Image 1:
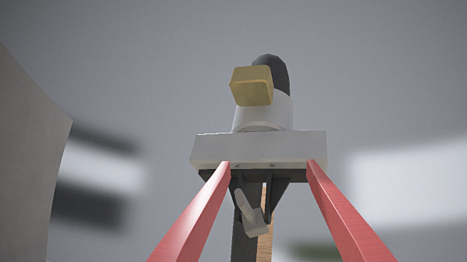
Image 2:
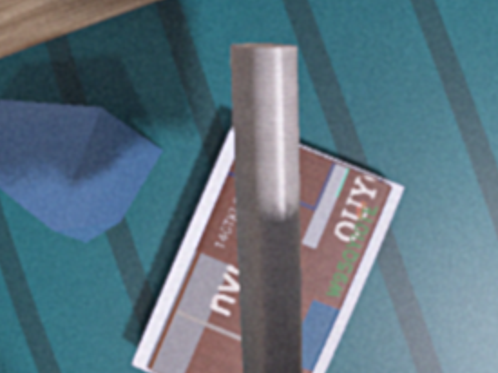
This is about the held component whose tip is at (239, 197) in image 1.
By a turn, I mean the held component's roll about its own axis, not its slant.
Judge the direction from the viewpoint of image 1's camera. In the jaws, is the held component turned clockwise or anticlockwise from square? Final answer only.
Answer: Anticlockwise
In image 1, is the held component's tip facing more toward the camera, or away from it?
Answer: Toward
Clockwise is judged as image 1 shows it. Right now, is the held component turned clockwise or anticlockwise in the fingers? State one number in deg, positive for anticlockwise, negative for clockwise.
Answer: 20
